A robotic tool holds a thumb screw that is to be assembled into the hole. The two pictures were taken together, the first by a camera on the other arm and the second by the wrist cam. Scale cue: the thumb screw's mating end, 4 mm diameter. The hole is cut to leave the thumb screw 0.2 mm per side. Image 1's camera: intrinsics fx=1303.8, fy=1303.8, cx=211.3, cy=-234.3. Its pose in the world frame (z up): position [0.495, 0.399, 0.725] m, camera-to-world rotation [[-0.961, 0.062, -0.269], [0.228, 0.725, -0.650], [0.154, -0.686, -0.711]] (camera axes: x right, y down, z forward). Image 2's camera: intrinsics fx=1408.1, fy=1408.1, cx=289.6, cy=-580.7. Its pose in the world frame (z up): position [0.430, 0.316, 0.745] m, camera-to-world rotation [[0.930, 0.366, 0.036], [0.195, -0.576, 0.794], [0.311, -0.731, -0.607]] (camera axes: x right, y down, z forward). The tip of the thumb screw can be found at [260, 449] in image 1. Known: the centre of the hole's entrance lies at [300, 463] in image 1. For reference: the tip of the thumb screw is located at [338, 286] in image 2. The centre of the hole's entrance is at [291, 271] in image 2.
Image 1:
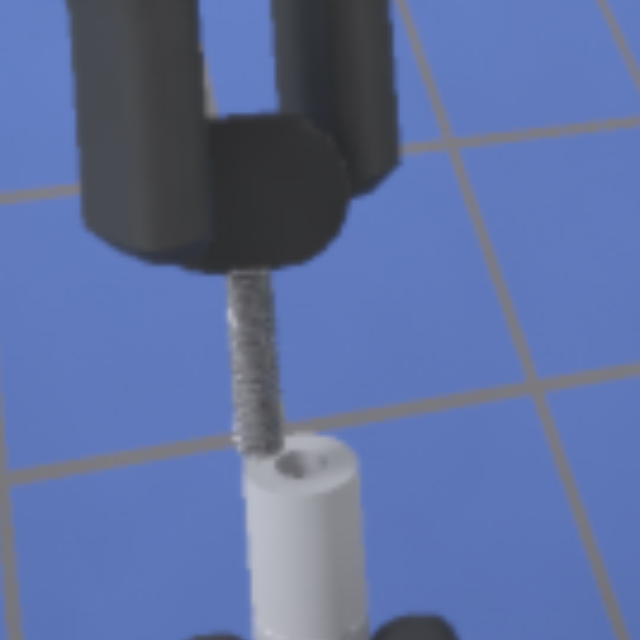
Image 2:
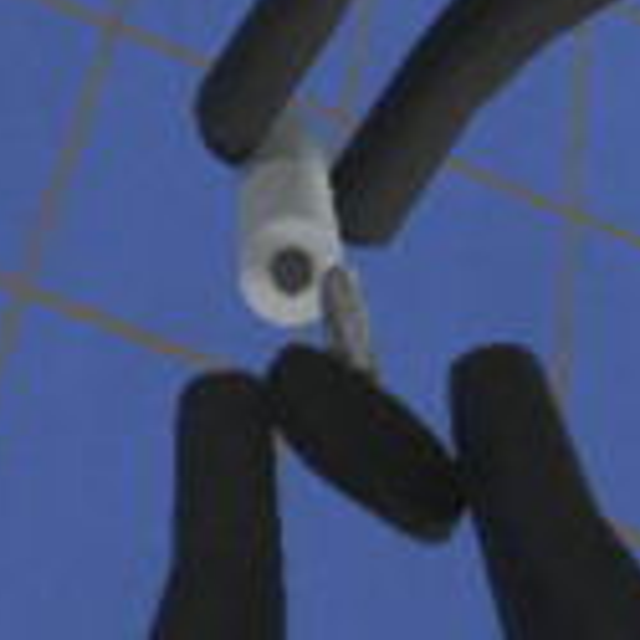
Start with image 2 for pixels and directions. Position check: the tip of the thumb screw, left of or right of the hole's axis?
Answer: Right
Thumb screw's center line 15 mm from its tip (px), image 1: [247, 261]
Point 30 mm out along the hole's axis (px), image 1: [276, 97]
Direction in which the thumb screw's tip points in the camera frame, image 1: [0.07, 1.00, -0.01]
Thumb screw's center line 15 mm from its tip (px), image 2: [357, 391]
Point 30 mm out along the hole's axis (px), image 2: [319, 505]
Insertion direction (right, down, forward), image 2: [-0.06, 0.06, 1.00]
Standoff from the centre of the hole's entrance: 3 mm
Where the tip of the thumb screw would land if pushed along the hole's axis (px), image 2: [335, 270]
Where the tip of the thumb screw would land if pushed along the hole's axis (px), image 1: [262, 482]

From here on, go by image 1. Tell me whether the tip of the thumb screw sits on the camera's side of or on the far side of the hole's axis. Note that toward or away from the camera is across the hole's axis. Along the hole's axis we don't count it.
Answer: Camera's side

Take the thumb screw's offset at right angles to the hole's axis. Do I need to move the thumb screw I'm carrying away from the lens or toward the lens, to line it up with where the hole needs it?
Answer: I need to move it away from the lens.
